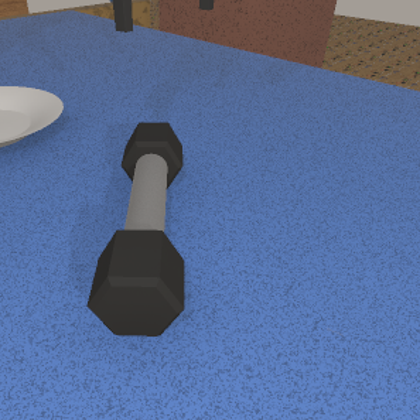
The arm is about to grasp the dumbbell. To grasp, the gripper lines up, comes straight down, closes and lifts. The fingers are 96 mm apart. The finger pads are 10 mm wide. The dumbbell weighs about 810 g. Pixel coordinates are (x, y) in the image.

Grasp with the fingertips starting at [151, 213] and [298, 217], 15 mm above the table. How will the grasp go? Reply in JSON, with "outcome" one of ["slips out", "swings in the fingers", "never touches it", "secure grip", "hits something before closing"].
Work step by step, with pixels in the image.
Way in: a finger hits the dumbbell at [147, 188].
Answer: {"outcome": "hits something before closing"}
